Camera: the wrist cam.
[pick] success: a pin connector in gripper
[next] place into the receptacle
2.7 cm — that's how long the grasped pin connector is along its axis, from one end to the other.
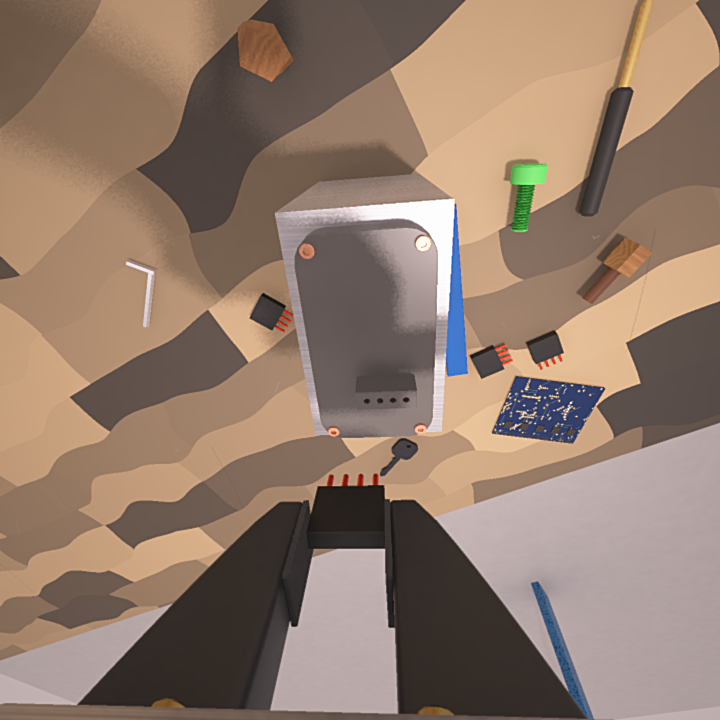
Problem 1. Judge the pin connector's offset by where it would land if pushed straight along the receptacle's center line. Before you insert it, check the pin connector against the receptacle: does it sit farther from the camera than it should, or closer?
Farther
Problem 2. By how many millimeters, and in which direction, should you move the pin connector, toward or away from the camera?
11.4 mm toward the camera
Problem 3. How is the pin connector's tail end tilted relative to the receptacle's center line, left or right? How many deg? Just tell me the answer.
1° left
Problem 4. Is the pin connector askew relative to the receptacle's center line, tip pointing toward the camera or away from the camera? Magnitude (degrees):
11° away
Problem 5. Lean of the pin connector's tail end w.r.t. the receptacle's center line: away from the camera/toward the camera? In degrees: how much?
11° toward
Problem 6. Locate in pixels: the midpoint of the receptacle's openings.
x=386, y=401
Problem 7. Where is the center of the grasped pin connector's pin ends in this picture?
x=353, y=476
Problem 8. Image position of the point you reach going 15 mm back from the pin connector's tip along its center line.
x=349, y=508
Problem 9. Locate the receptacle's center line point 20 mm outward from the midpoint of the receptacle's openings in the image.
x=387, y=436
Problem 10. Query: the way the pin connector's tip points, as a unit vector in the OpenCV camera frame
[0.05, -0.34, 0.94]
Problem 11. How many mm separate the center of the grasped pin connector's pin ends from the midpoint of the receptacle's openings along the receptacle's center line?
27.4 mm
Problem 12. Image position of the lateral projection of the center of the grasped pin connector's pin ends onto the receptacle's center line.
x=388, y=452
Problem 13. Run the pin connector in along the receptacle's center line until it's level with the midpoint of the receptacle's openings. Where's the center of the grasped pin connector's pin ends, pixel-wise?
x=357, y=422
